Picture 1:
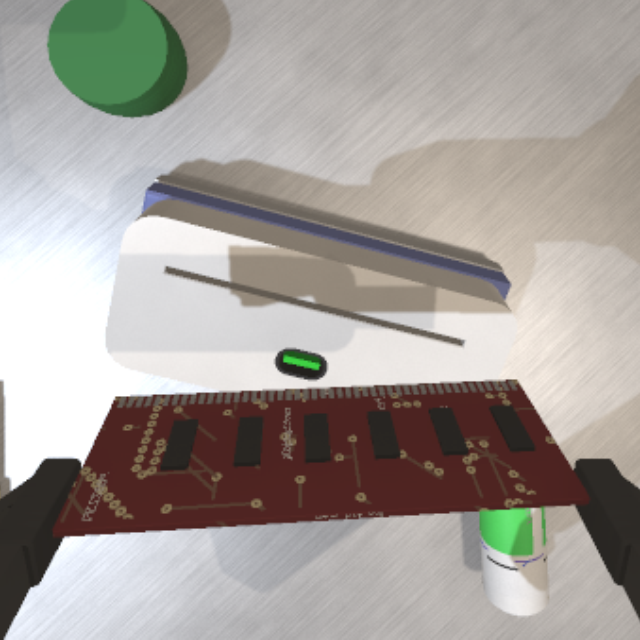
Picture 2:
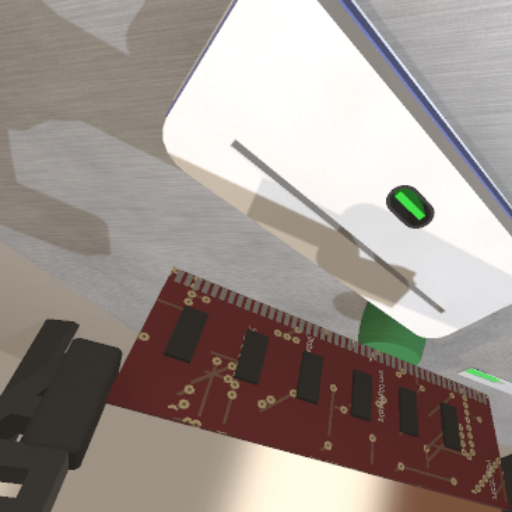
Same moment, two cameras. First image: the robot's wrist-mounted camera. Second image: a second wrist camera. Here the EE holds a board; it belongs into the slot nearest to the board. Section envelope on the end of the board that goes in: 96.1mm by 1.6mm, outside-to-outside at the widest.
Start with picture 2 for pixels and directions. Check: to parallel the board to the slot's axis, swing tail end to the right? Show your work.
Leading end at (355, 342)
30 mm back along its center line: (349, 448)
If it were straight, that would be at (355, 451)
The difference has a component of 6.4 px to the left
At about 4.46 px/mm, that's 6.4 / 4.46 = 1.4 mm
Its tail end leans asin(1.4 / 30) = 3° that way, so its leading end points to the right
Answer: yes
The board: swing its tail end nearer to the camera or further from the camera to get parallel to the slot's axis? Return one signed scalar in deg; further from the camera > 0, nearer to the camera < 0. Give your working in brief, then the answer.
If it were straight, the board would be seen about 54° from end-on
It's seen about 52° from end-on
Its tail end leans 54 - 52 = 2° nearer to the camera, so its leading end points further from the camera
Answer: 2
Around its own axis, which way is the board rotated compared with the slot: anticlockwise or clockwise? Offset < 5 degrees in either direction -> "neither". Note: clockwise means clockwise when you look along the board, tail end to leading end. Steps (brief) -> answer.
Across its leading end, its midline runs from (184, 273) to (480, 393)
Matched to the slot, that would run from (203, 239) to (450, 407)
So it's rolled about 15° anticlockwise
Answer: anticlockwise
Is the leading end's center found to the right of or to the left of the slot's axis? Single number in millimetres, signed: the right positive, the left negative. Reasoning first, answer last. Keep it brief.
Leading end at (355, 342), slot at (360, 246)
Gap along the axis ≈ 39.9 mm
Pushed straight in, it lands at (355, 244)
Its miss has a component of 5.2 px to the left
Scale that way ≈ 3.01 px/mm
Offset = 5.2 / 3.01 = 1.7 mm
Answer: -1.7
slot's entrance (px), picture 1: (318, 307)
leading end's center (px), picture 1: (322, 390)
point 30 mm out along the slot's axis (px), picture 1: (315, 366)
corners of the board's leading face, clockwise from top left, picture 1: (126, 395), (507, 379), (506, 384), (127, 401)
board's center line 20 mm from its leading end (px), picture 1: (327, 455)
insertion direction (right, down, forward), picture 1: [-0.01, -0.28, 0.96]
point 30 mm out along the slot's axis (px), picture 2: (361, 315)
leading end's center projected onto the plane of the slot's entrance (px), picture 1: (324, 307)
